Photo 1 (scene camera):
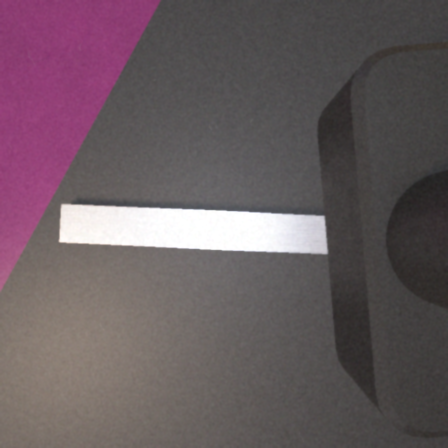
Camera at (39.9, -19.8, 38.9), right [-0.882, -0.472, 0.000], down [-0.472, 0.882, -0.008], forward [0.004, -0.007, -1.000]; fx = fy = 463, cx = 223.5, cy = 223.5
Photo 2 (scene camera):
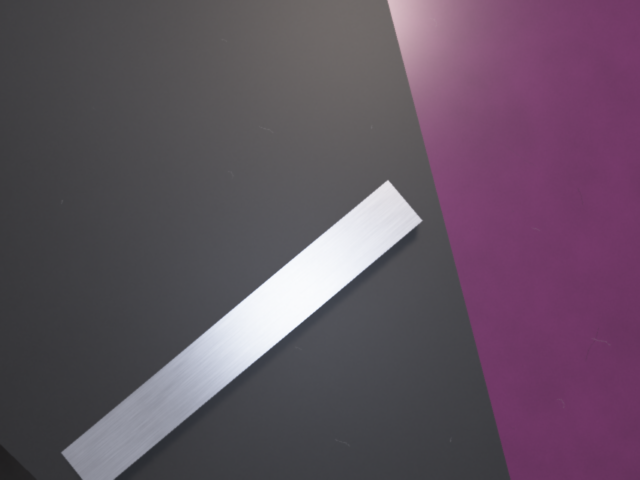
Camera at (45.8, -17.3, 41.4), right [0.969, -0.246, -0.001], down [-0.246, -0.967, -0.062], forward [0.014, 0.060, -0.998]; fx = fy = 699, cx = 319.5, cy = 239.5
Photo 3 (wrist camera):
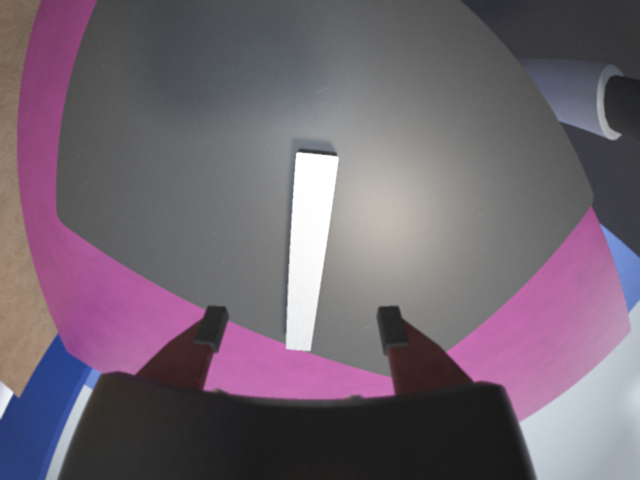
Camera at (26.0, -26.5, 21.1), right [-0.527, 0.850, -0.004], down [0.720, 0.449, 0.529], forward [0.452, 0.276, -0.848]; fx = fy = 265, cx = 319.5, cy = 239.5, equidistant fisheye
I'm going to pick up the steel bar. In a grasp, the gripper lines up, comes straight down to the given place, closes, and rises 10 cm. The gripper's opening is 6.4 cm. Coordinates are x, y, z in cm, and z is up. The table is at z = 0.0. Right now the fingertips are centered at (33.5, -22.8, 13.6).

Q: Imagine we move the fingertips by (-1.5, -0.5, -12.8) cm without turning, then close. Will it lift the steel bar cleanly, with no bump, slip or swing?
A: No.

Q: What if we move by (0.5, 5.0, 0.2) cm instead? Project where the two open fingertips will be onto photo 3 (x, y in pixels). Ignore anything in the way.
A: (318, 356) and (440, 347)

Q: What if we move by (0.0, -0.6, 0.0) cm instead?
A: (216, 305) and (365, 307)

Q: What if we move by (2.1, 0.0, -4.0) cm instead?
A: (234, 282) and (343, 282)

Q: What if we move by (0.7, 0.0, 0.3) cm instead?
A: (222, 324) and (368, 326)
